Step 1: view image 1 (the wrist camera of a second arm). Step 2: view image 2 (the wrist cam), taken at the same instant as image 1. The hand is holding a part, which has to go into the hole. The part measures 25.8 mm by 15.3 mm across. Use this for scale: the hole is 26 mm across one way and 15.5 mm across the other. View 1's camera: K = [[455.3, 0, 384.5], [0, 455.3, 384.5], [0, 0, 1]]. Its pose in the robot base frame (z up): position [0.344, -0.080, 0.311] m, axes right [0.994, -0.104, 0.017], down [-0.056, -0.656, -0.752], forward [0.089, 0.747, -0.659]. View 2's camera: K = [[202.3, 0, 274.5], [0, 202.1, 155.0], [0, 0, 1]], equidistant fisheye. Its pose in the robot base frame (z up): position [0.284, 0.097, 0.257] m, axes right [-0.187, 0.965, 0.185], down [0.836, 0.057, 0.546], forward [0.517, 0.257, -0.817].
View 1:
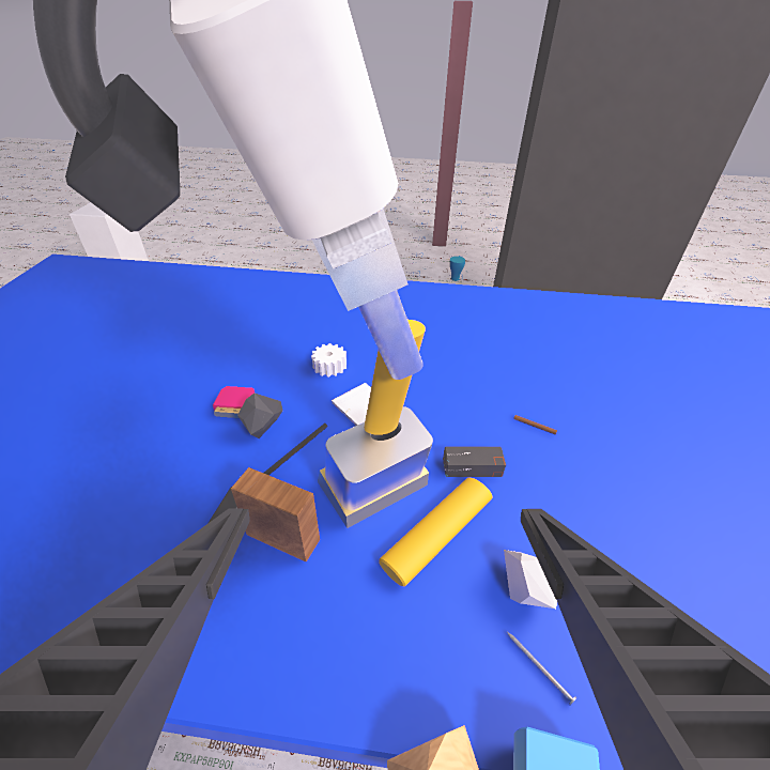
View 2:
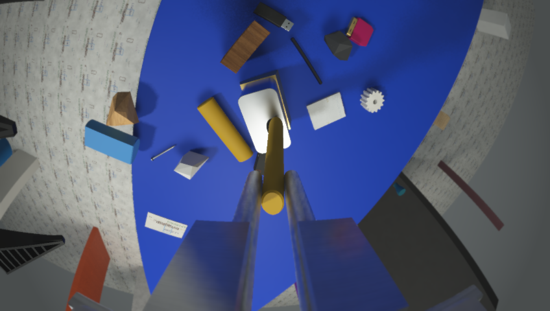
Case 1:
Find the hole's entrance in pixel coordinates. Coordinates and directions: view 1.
(386, 430)
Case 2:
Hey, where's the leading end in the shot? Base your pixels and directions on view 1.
(380, 426)
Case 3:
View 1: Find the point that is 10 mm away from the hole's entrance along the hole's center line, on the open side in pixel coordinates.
(387, 422)
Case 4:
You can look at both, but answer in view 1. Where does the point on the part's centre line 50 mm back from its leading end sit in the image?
(390, 384)
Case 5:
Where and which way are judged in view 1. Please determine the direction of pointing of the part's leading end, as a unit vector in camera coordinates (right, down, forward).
[-0.14, 0.61, 0.78]
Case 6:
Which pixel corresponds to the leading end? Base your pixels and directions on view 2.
(276, 127)
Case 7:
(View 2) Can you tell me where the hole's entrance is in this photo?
(273, 129)
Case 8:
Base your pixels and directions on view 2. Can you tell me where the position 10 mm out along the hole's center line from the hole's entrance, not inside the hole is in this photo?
(274, 133)
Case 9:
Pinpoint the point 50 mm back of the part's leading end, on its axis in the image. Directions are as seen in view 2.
(274, 155)
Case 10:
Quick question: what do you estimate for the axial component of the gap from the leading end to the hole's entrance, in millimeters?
2.9 mm
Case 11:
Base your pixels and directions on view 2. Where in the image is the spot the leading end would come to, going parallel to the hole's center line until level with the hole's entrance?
(276, 126)
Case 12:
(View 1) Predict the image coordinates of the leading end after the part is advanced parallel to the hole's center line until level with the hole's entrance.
(380, 428)
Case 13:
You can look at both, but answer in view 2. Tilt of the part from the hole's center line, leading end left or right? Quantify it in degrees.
Right, 3°
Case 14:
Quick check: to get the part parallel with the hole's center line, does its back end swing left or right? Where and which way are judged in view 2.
Right
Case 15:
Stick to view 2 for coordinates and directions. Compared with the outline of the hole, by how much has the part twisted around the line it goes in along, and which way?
Clockwise, 15°.
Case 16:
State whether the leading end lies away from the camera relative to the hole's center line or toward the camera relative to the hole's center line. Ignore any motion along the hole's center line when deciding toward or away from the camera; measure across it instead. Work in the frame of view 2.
Toward
